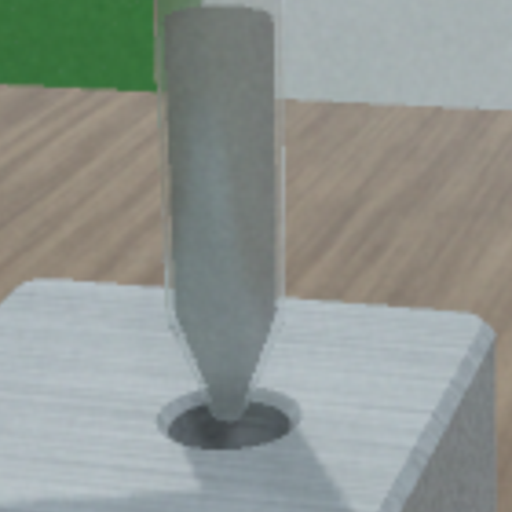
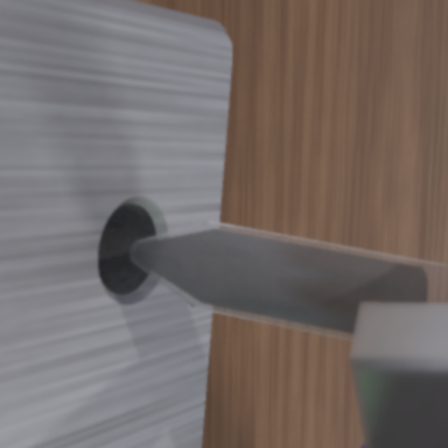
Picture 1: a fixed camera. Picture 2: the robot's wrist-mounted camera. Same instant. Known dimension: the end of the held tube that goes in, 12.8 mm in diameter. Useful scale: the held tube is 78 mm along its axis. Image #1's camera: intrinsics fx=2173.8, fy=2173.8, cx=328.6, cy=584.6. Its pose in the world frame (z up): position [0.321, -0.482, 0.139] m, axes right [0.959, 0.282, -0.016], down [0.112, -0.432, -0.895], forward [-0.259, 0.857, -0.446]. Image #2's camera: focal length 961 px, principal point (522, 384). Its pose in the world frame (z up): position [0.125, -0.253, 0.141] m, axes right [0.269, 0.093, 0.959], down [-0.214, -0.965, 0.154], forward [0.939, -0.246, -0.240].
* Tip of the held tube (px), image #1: (228, 415)
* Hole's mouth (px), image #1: (229, 416)
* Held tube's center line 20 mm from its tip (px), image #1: (224, 242)
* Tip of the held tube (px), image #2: (136, 251)
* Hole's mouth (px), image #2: (135, 251)
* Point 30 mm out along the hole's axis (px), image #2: (319, 292)
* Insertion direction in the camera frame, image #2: [-0.95, -0.22, 0.22]
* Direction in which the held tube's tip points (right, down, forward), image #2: [-0.96, -0.20, 0.20]
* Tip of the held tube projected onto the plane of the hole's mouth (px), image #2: (134, 251)
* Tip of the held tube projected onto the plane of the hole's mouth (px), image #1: (228, 417)
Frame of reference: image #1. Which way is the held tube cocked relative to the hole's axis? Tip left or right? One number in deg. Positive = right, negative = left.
-2
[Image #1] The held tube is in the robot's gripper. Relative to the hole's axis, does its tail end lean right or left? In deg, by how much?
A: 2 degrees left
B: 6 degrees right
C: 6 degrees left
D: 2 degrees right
D
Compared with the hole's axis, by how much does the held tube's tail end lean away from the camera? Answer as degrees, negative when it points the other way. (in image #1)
0
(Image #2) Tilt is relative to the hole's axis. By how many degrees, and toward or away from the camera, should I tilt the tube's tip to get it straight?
2 degrees, away from the camera.
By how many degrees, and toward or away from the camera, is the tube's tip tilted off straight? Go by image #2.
2 degrees, toward the camera.
